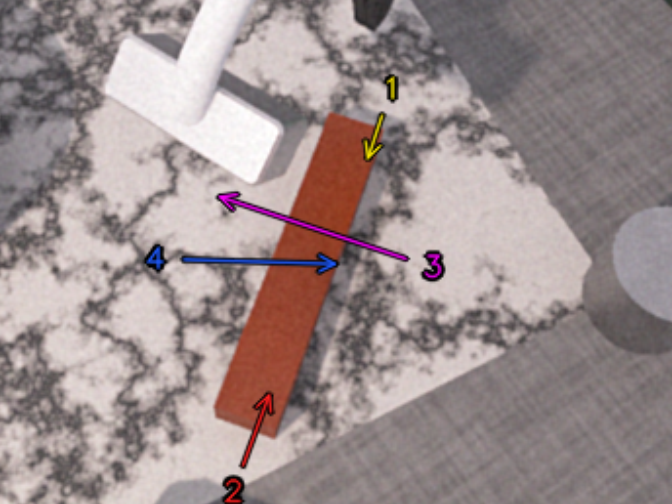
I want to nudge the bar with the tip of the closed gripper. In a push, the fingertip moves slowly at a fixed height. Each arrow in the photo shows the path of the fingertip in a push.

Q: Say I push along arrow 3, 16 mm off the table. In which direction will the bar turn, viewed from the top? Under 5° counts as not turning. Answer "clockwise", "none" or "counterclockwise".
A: counterclockwise
